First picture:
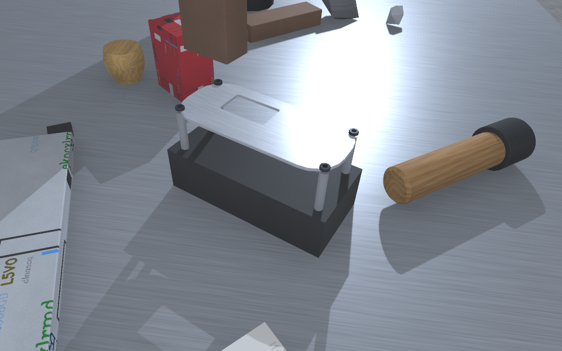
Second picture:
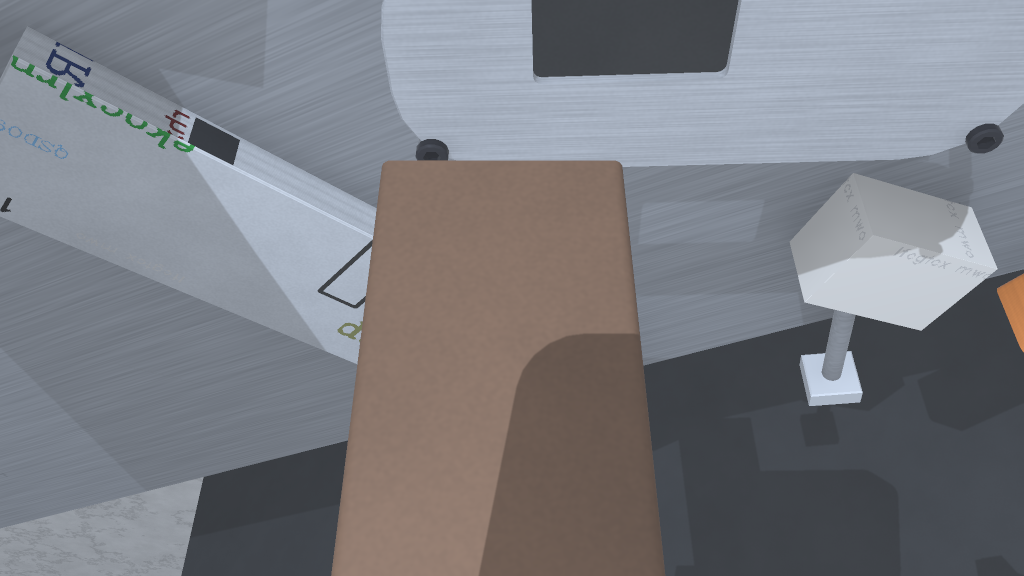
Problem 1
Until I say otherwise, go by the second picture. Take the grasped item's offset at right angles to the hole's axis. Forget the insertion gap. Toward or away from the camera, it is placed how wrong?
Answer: Too far away from the camera
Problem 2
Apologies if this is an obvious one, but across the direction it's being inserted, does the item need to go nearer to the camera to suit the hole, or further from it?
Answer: nearer
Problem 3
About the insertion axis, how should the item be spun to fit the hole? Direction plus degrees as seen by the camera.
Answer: CCW 2°
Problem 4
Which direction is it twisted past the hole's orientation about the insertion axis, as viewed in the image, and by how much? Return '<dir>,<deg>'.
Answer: clockwise,2
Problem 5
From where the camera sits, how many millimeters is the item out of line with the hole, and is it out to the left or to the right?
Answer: 20.2 mm, to the left
